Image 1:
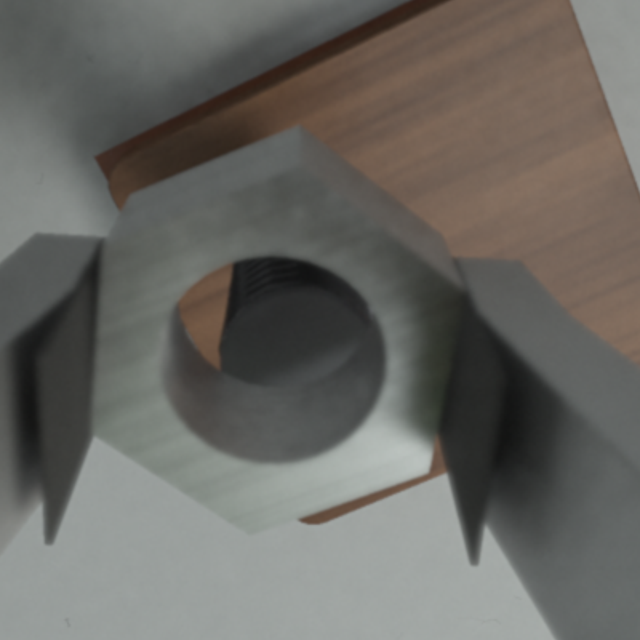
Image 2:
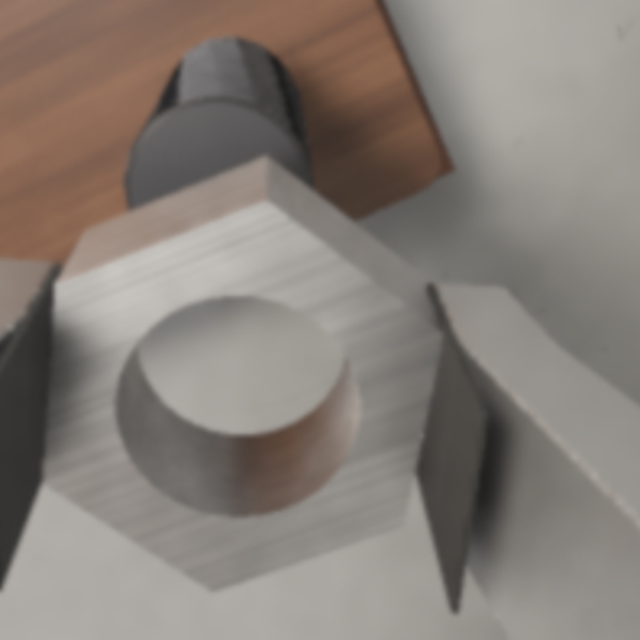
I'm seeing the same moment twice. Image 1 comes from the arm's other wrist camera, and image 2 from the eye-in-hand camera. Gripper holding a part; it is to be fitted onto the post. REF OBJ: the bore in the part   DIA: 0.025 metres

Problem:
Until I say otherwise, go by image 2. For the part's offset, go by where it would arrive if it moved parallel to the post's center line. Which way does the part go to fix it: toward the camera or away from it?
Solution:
Toward the camera, 14 mm.

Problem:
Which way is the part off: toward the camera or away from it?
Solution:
Away from the camera, 14 mm.

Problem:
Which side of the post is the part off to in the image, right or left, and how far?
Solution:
Right, 5 mm
